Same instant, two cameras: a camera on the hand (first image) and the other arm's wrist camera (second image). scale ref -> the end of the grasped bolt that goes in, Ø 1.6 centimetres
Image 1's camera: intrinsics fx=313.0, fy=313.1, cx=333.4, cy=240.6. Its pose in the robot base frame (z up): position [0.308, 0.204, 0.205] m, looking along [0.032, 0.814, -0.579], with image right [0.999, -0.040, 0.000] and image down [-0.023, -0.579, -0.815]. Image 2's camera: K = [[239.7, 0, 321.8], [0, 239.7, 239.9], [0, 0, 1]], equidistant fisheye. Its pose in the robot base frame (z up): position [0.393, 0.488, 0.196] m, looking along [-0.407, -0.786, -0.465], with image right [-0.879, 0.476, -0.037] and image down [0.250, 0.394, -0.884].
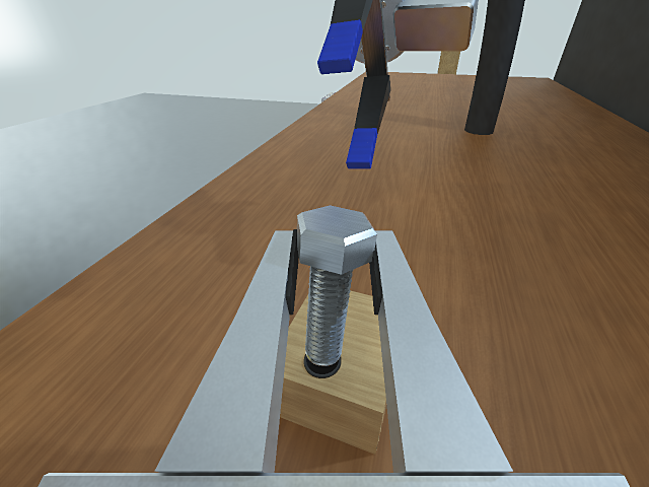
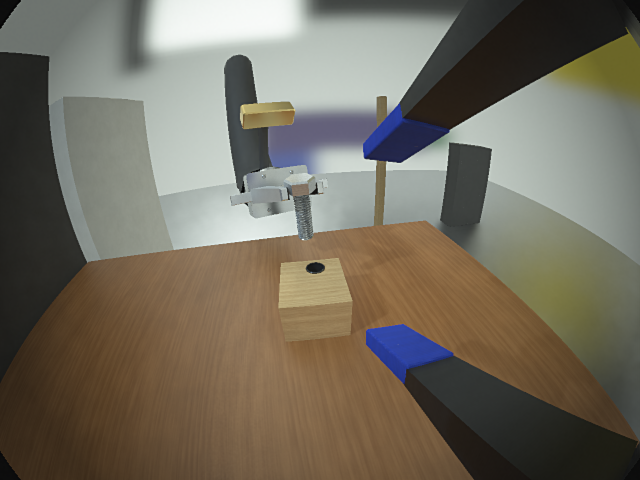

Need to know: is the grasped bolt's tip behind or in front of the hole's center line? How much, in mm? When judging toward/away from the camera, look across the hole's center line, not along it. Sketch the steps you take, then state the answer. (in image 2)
Image 2: lower end at [306, 236], hole at [315, 267]
Image 1: lower end at [323, 352], hole at [322, 359]
Let g be the gap along the axis, d the offset away from image 2's camera, and s the offset to the right in image 2
s ≈ -7.1 mm
In image 2 it looks 31.8 mm out along the axis: 0.83 g + 0.56 d + 0.01 s = 31.8
In image 1 it looks 3.0 mm out along the axis: 0.56 g - 0.75 d + 0.35 s = 3.0
Solving: g = 28.8 mm, d = 14.2 mm
Answer: 14.2 mm behind

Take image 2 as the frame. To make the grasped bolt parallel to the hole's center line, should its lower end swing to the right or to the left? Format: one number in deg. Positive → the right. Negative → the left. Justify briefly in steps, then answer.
Lower end at [306, 236]
50 mm back along its center line: [300, 191]
If it were straight, that would be at [302, 188]
The difference has a component of 2.1 px to the left
At about 1.08 px/mm, that's 2.1 / 1.08 = 1.9 mm
Its top leans asin(1.9 / 50) = 2° that way, so its lower end points to the right
Answer: -2

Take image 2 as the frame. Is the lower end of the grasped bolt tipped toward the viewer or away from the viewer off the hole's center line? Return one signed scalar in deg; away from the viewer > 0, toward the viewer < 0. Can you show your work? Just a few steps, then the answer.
If it were straight, the grasped bolt would be seen about 63° from end-on
It's seen about 56° from end-on
Its top leans 63 - 56 = 7° toward the viewer, so its lower end points away from the viewer
Answer: +7

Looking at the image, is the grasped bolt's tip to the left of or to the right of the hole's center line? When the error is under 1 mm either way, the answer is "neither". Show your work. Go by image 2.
Lower end at [306, 236], hole at [315, 267]
Gap along the axis ≈ 28.9 mm
Pushed straight in, it lands at [308, 260]
Its miss has a component of 6.8 px to the left
Scale that way ≈ 0.95 px/mm
Offset = 6.8 / 0.95 = 7.2 mm
Answer: left
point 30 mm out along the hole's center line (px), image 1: [321, 321]
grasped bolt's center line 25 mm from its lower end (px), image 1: [327, 308]
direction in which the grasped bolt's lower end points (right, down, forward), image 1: [-0.09, 0.87, 0.49]
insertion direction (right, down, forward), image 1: [0.00, 0.82, 0.58]
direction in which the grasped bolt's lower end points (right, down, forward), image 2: [0.07, 0.81, 0.58]
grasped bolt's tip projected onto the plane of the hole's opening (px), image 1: [324, 388]
